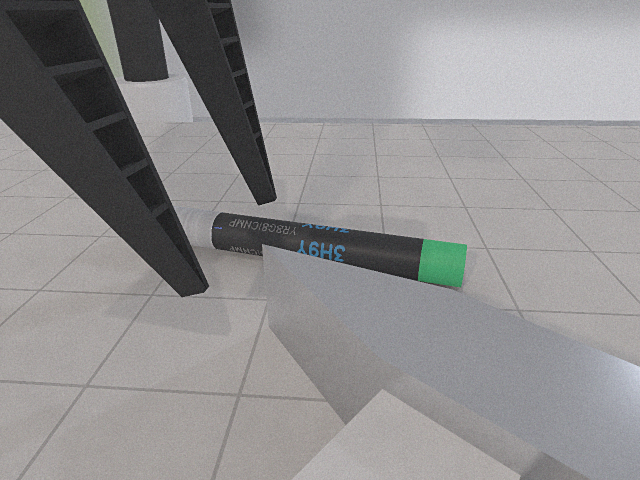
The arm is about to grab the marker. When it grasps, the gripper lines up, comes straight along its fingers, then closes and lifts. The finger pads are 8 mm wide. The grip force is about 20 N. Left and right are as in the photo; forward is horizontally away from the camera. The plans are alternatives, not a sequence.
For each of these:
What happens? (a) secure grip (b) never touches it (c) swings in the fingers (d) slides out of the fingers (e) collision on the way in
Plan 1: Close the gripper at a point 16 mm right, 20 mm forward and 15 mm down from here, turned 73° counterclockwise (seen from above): e
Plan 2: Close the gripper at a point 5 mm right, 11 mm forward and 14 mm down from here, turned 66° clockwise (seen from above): e
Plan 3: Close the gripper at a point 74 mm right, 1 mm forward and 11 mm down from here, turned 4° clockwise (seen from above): a
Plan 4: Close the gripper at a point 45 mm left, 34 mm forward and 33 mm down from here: e
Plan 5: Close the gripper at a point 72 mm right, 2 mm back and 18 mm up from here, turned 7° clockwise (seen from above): b
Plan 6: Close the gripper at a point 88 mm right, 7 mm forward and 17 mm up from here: b
